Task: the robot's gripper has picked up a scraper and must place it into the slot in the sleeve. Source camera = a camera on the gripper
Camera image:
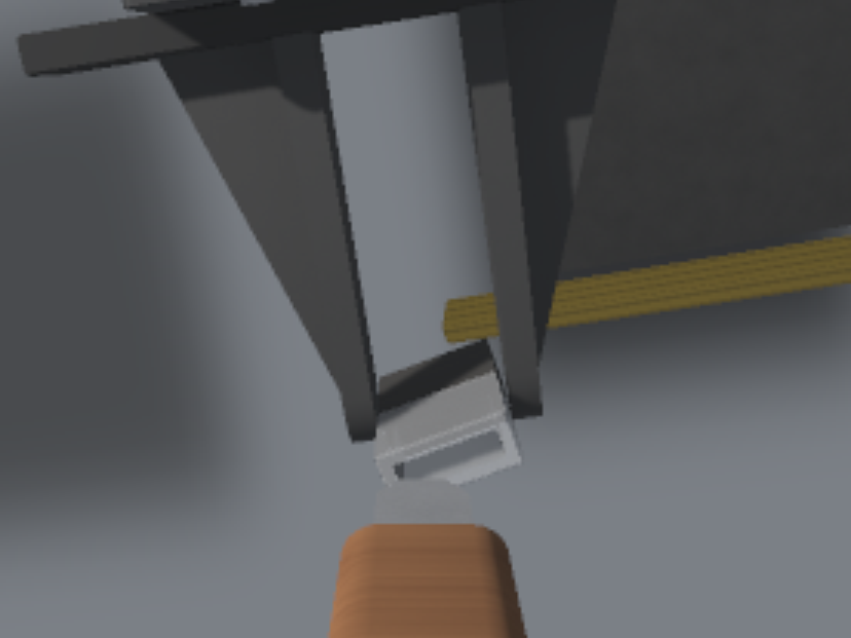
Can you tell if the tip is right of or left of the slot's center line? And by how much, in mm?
Left, 4 mm
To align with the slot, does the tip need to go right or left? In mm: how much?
Right, 4 mm
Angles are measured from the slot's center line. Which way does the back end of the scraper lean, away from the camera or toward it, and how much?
Toward the camera, 3 degrees.
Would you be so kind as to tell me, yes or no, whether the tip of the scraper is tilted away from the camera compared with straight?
Yes
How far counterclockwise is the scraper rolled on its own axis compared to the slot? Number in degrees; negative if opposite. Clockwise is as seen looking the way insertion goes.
-21
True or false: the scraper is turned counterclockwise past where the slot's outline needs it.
False
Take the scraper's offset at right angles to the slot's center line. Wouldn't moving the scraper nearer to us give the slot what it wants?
Yes
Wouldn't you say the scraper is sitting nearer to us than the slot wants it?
No
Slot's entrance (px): (449, 460)
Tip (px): (422, 480)
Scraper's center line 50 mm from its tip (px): (425, 603)
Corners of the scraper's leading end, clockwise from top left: (398, 479), (446, 479), (446, 482), (398, 482)
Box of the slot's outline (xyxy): [392, 428, 506, 492]
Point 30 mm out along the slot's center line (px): (456, 530)
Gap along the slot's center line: 6 mm
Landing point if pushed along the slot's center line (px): (421, 468)
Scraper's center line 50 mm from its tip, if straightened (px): (427, 621)
